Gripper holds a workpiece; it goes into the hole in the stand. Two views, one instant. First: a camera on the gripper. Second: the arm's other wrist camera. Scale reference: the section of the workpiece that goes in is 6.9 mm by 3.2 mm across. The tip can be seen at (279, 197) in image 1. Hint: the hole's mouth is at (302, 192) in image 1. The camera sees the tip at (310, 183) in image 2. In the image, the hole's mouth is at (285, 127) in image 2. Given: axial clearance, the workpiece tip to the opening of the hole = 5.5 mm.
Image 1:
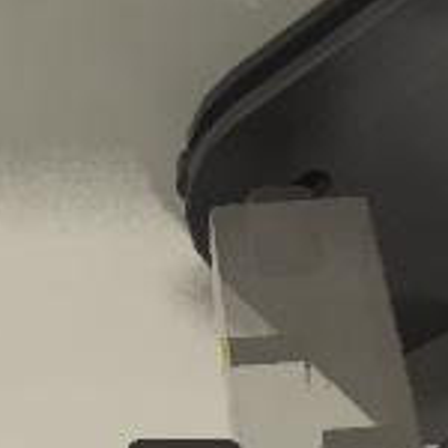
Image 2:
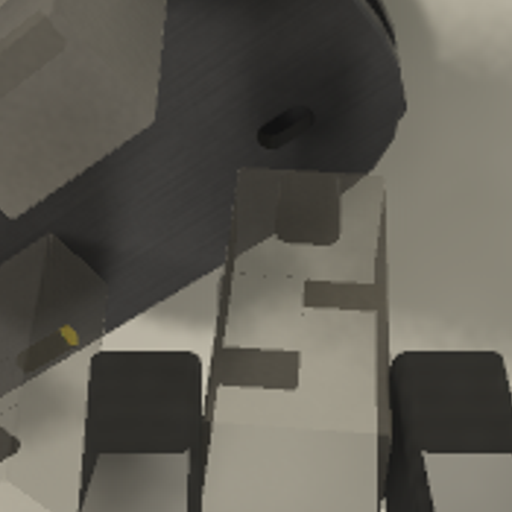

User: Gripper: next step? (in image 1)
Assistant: Swing the workpiece's back end 4° left and 5° to the near side, pivoting on its tip. Twist it 39° counterclockwise, as seen from its back end. Move the workpiece 2.5 mm right and 3.8 mm to the far side. Then guide it straight in.
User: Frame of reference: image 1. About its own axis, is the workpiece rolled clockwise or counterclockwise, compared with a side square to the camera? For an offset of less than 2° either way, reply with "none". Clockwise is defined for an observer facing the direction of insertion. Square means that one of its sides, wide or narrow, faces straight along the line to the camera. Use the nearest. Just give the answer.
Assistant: clockwise
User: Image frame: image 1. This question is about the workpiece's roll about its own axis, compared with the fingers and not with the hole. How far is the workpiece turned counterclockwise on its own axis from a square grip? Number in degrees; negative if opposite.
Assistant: 0
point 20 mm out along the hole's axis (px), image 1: (314, 317)
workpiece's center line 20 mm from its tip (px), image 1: (304, 341)
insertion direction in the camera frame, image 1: [-0.03, -0.78, 0.63]
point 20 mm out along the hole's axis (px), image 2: (289, 239)
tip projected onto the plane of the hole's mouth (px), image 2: (308, 154)
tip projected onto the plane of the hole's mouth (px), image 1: (276, 165)
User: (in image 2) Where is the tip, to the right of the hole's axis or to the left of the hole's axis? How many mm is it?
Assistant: 2.5 mm right
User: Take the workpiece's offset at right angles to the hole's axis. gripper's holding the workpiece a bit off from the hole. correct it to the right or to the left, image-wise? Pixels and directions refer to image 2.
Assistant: to the left
